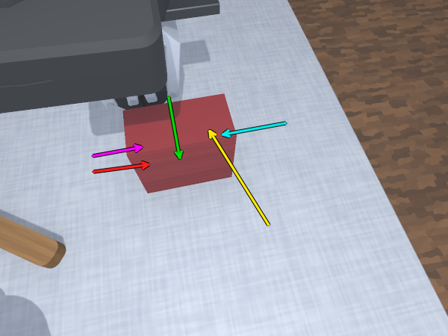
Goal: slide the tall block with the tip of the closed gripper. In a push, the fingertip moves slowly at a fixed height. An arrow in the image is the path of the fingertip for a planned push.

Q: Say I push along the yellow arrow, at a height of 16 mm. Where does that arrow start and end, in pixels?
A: From (268, 224) to (209, 131)

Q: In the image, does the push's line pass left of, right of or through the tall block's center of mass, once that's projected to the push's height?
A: Right of it

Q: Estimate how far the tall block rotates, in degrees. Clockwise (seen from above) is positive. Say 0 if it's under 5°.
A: -60
